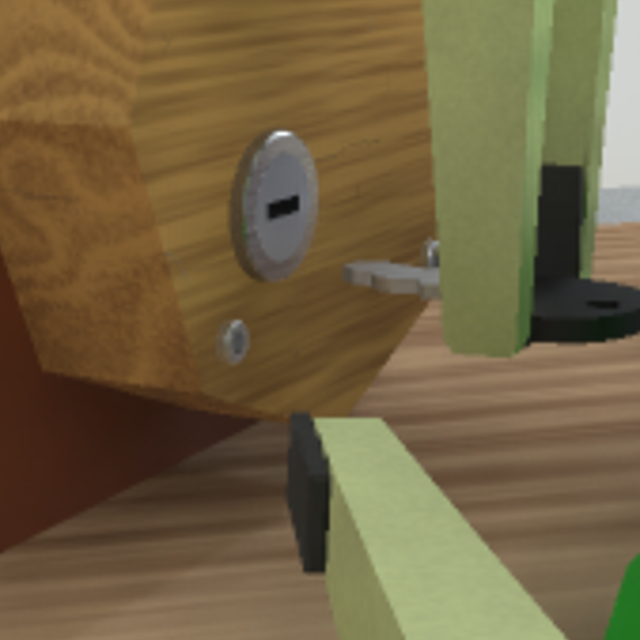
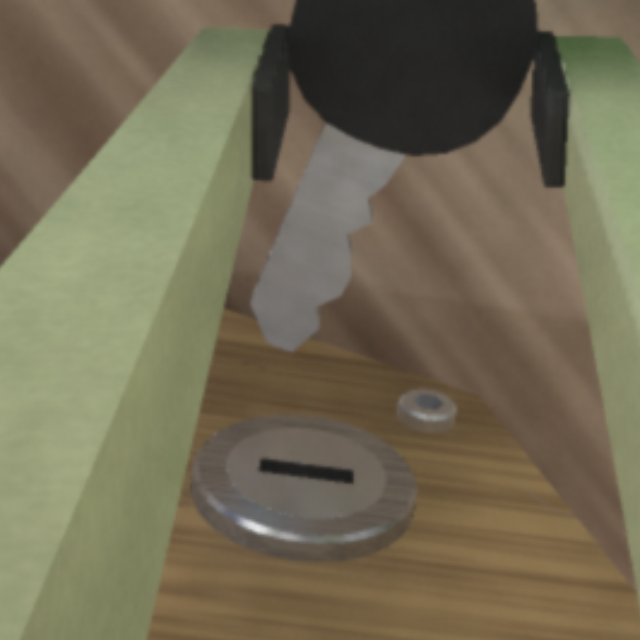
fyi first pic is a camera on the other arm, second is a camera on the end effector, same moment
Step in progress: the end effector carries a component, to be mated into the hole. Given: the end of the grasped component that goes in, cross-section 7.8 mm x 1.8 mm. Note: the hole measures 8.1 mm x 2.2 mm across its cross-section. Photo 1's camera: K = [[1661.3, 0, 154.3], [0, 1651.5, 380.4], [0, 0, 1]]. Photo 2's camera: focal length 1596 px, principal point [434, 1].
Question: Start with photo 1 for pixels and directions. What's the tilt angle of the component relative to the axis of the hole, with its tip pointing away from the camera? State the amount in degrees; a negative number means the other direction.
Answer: 13.4
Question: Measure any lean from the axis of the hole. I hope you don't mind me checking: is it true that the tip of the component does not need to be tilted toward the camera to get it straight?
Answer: No
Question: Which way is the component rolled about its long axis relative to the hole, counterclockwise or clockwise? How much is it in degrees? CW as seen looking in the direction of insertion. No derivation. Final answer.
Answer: 0.0 degrees
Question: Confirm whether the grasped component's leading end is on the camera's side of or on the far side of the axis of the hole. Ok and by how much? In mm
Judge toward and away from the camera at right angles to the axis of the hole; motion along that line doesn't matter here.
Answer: far side, 5.6 mm
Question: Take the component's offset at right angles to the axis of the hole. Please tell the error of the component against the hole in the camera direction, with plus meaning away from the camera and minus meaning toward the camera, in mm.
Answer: +5.6 mm
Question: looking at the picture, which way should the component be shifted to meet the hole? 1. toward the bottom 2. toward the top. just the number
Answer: 2
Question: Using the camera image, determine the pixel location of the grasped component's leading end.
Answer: [349, 270]
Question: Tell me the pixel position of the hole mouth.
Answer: [283, 207]
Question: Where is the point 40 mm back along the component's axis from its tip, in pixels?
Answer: [624, 320]
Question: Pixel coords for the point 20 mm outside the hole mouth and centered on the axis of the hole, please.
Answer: [428, 219]
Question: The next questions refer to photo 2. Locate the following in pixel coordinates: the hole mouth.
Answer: [306, 471]
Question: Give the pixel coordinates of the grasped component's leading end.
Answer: [280, 342]
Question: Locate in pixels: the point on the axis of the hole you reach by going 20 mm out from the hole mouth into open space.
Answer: [338, 258]
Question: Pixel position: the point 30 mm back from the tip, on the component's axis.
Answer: [407, 44]
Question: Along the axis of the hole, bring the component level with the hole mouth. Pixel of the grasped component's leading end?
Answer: [269, 415]
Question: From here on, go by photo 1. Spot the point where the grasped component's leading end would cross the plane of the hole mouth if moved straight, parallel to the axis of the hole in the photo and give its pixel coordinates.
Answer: [298, 265]
